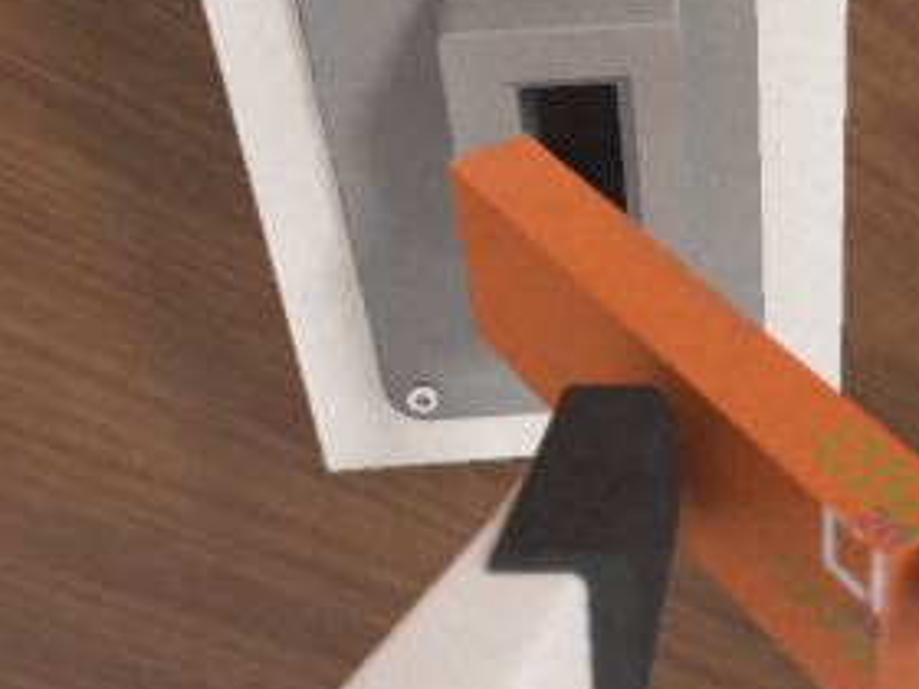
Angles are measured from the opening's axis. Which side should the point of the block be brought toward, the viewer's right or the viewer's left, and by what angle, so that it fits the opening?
The viewer's right, 30°

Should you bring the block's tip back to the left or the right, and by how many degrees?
The right, 30°

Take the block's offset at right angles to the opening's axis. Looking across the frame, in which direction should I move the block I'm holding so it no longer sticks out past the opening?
To the right.

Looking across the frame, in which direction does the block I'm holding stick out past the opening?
To the left.

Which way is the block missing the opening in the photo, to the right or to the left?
It's missing it to the left.

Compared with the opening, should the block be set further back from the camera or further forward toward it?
Further back

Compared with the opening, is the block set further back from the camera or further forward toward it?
Further forward
